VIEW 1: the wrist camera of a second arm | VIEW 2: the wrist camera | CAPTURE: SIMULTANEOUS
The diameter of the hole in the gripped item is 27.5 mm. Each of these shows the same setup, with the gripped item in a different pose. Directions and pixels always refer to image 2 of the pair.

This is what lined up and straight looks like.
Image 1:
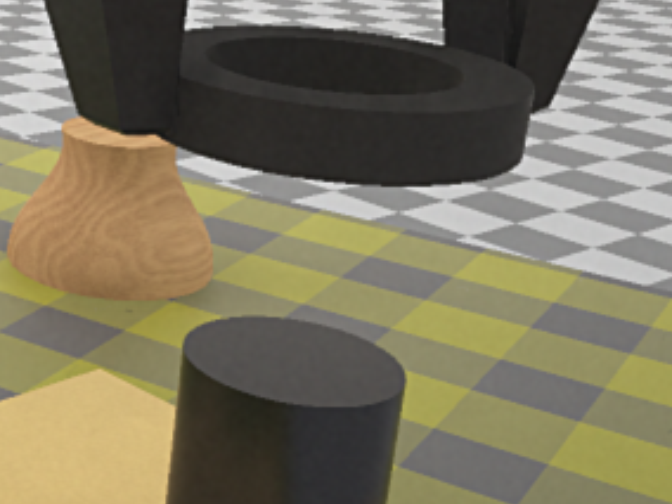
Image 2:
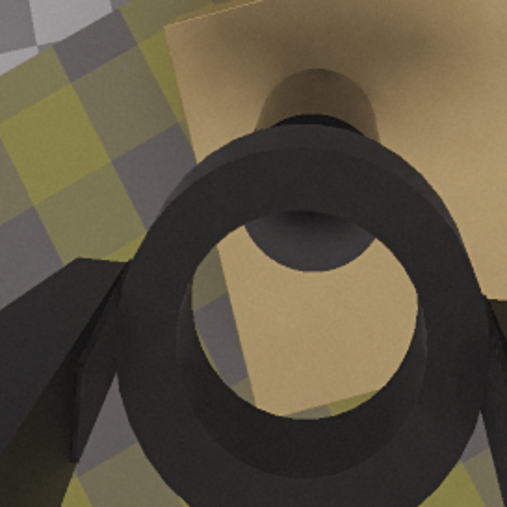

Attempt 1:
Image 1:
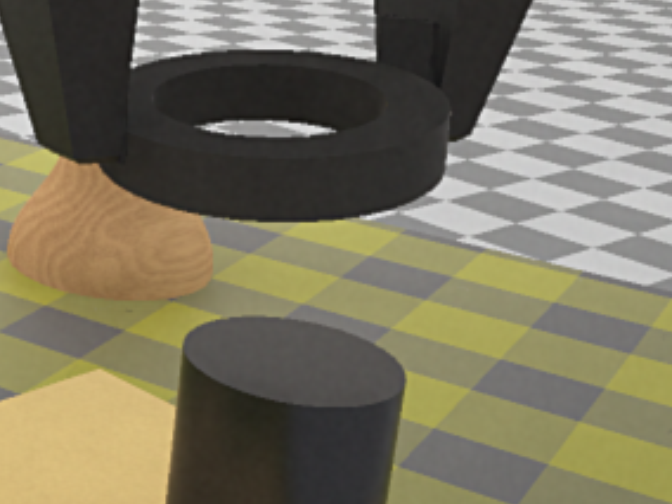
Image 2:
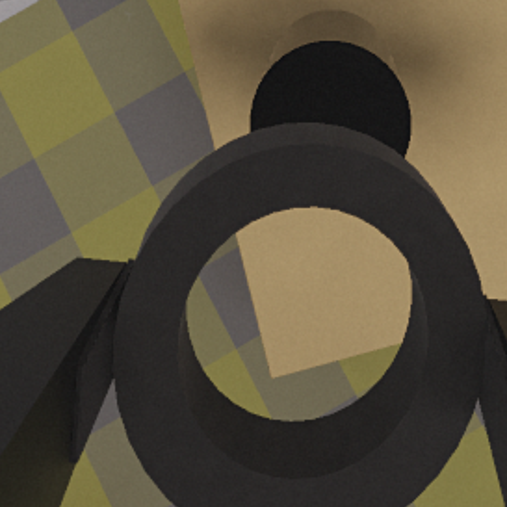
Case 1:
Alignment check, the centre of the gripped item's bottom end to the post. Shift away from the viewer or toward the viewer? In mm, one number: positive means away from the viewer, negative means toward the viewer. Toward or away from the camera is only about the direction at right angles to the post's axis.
-13.8
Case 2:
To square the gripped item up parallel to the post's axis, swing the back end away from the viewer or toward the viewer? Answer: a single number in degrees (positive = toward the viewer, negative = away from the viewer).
-2
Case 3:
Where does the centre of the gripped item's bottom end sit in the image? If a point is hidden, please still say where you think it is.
[300, 297]

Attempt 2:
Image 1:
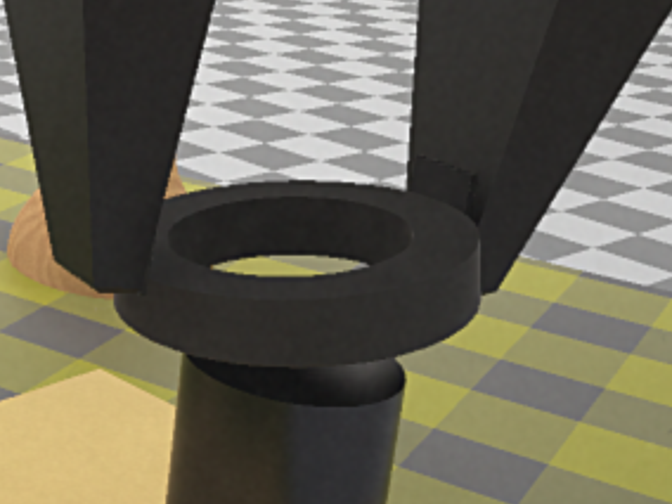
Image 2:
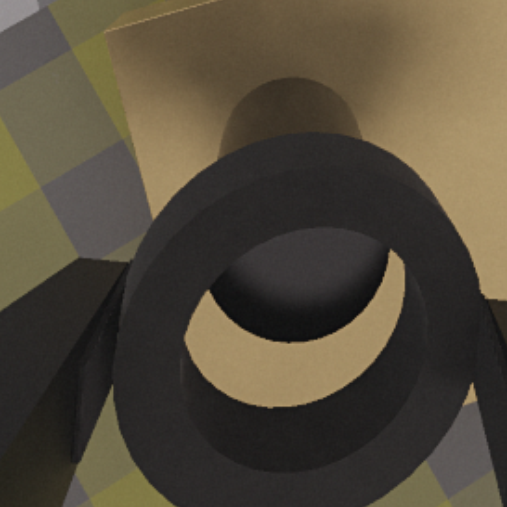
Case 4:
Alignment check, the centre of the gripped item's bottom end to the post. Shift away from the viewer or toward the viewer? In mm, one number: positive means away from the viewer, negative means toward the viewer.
-1.9
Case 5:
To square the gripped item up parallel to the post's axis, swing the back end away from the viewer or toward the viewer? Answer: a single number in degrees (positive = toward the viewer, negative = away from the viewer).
5
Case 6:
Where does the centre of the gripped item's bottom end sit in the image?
[297, 297]

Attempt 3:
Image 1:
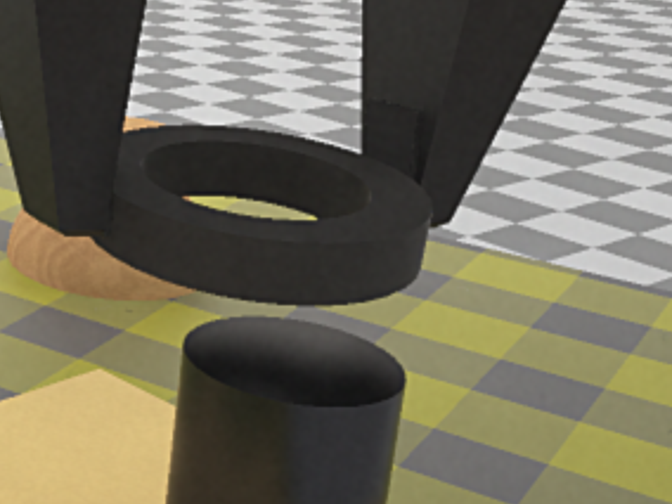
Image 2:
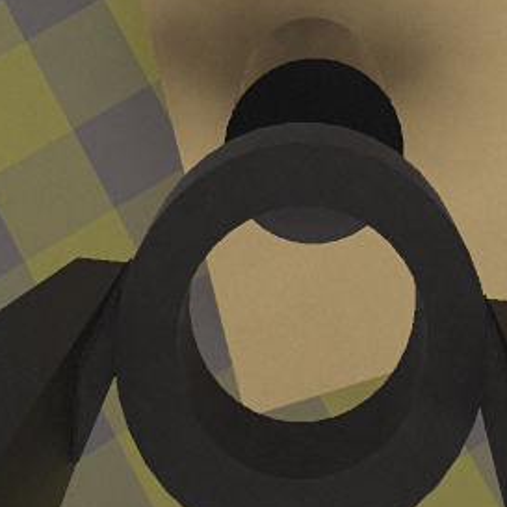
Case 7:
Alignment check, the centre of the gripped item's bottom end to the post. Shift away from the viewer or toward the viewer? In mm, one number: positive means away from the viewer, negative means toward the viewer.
-13.2
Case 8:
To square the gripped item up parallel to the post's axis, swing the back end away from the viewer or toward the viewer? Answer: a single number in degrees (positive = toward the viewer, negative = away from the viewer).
-3
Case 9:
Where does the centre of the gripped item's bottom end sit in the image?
[302, 297]

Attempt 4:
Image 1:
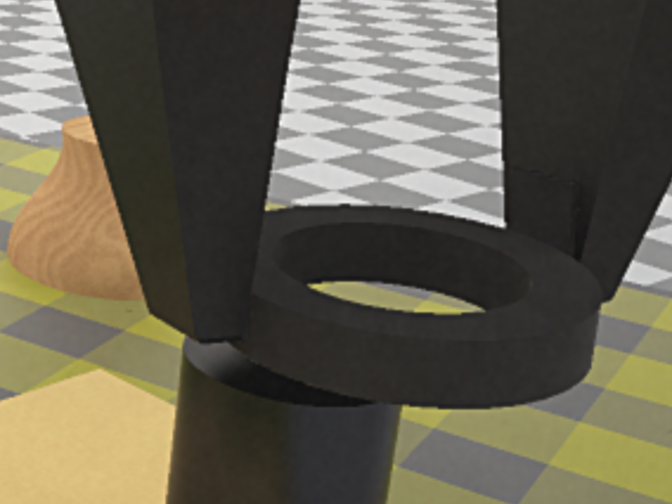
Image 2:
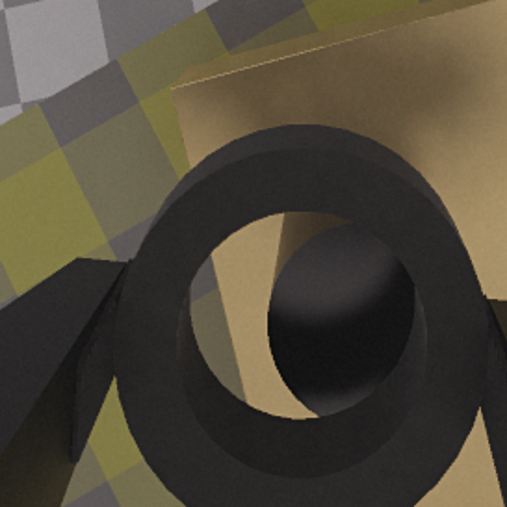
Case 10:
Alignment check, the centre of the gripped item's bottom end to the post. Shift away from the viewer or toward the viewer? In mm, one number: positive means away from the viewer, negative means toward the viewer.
6.7
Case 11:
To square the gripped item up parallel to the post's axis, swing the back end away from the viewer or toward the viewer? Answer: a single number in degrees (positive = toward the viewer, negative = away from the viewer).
0
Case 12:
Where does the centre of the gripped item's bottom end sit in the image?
[302, 297]

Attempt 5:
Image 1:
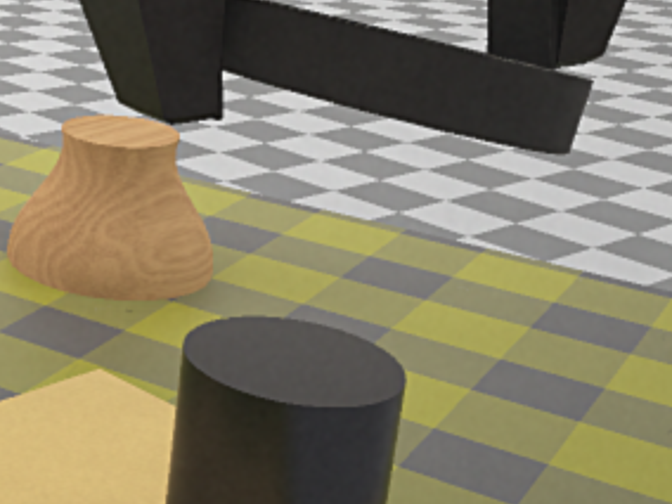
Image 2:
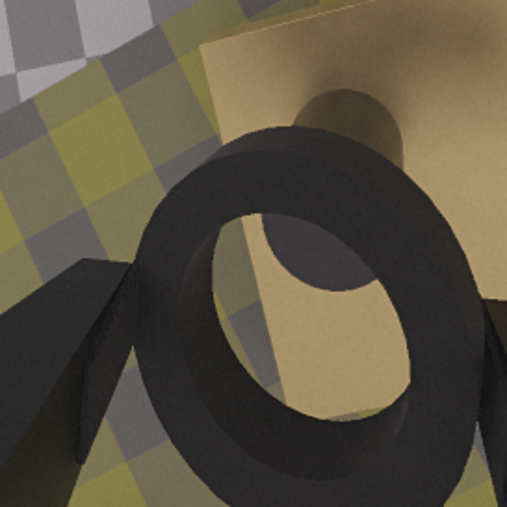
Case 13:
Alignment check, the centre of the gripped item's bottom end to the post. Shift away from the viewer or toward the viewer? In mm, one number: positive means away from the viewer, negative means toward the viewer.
6.4
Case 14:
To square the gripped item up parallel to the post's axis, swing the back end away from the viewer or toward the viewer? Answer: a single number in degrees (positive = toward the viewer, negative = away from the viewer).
4
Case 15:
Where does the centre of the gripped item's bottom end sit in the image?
[311, 298]
